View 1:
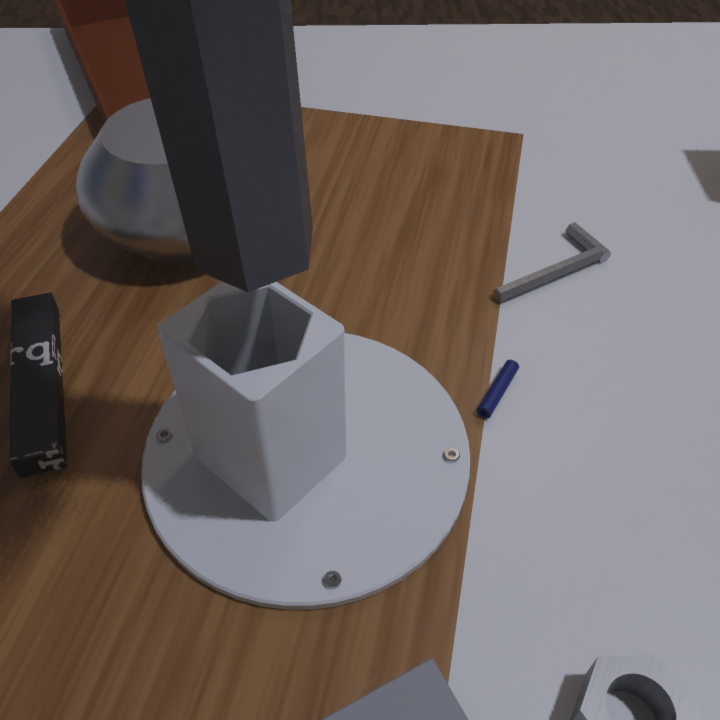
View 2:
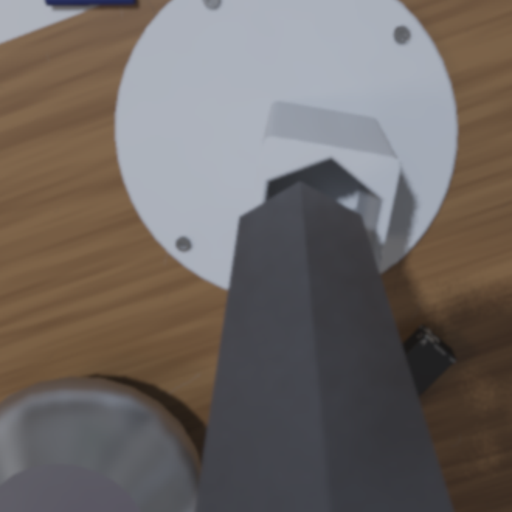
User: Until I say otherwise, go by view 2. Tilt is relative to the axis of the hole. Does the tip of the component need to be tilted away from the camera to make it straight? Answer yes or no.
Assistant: yes
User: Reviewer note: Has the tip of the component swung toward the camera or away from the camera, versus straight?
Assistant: The tip has swung 1.5° toward the camera.
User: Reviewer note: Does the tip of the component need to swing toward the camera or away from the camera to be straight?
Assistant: The tip needs to swing 1.5° away from the camera.
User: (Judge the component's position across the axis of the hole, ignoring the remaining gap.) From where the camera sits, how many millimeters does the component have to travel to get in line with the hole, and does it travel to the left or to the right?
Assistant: 5.9 mm, to the right
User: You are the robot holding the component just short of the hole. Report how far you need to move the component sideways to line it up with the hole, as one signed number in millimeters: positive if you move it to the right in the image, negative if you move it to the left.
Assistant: +5.9 mm
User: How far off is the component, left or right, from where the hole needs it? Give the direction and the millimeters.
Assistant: 5.9 mm left
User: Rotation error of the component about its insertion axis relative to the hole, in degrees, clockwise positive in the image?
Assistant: -10.0
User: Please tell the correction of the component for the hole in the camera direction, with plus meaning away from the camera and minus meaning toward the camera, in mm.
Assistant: +1.7 mm
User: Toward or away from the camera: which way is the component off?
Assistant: Toward the camera
